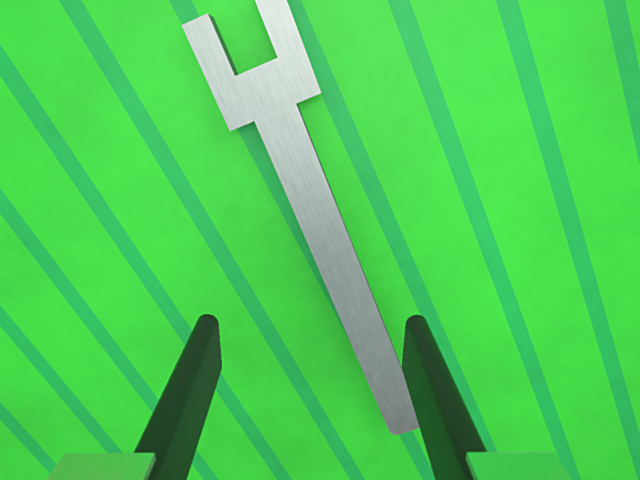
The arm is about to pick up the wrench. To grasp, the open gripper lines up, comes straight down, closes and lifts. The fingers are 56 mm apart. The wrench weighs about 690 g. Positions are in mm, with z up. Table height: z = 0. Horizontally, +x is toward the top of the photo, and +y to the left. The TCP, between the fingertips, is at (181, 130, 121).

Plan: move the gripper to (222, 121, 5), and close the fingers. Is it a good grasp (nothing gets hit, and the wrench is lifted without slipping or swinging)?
No

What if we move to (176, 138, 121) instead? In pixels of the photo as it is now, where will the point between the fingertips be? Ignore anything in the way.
(288, 355)
